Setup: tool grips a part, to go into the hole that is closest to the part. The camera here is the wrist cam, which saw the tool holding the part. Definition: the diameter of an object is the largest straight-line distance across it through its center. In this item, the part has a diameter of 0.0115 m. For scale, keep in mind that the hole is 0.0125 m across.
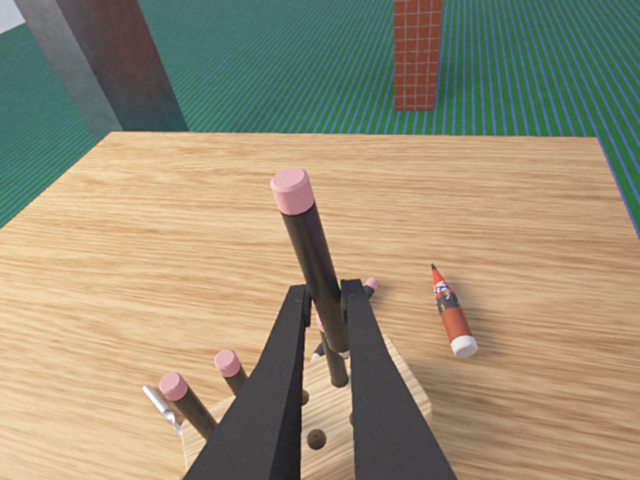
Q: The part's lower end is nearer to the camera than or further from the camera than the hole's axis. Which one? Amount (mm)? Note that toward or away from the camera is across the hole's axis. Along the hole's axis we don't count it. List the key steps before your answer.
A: Lower end at (346, 358), hole at (358, 418)
Gap along the axis ≈ 85.0 mm
Pushed straight in, it lands at (358, 429)
Its miss has a component of 10.4 px nearer to the camera
Scale that way ≈ 1.67 px/mm
Offset = 10.4 / 1.67 = 6.2 mm
So: 6.2 mm nearer

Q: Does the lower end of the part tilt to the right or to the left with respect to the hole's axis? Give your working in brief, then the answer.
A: Lower end at (346, 358)
50 mm back along its center line: (325, 292)
If it were straight, that would be at (335, 291)
The difference has a component of 10.1 px to the left
At about 2.63 px/mm, that's 10.1 / 2.63 = 3.8 mm
Its top leans asin(3.8 / 50) = 4° that way, so its lower end points to the right
So: Right

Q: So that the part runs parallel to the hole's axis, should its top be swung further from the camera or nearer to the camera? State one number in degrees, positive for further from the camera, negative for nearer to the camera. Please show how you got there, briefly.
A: Lower end at (346, 358)
50 mm back along its center line: (325, 292)
If it were straight, that would be at (335, 291)
The difference has a component of 1.4 px further from the camera
At about 2.07 px/mm, that's 1.4 / 2.07 = 0.7 mm
Its top leans asin(0.7 / 50) = 1° that way, so its lower end points nearer to the camera
So: -1

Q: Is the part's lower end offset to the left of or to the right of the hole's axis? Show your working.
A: Lower end at (346, 358), hole at (358, 418)
Gap along the axis ≈ 85.0 mm
Pushed straight in, it lands at (358, 429)
Its miss has a component of 2.0 px to the left
Scale that way ≈ 1.62 px/mm
Offset = 2.0 / 1.62 = 1.2 mm
So: Left

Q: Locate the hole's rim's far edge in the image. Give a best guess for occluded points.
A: (357, 408)

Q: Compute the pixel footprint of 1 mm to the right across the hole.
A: 1.6

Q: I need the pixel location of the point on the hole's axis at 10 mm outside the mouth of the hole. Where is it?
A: (357, 411)

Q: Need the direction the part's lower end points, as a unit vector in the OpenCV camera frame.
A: [0.21, 0.70, 0.68]
